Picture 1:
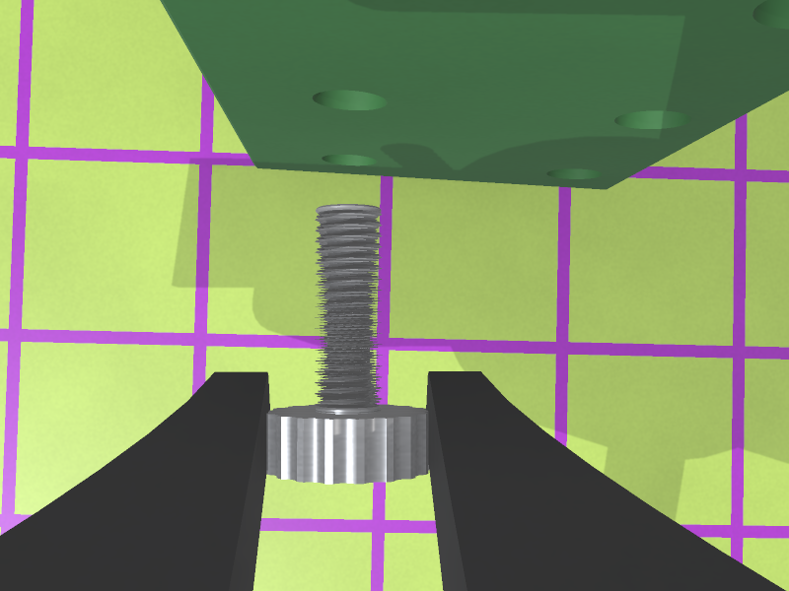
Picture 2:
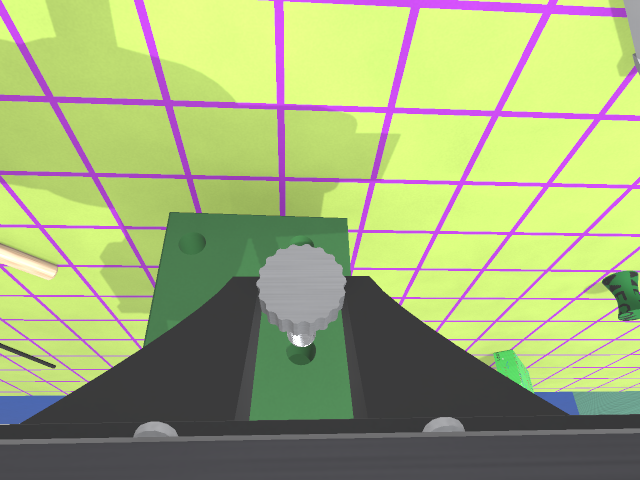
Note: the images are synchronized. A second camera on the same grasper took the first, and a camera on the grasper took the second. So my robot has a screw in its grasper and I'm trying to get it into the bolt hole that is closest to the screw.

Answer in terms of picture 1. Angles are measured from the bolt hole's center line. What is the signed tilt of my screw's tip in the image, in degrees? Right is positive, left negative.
-3°
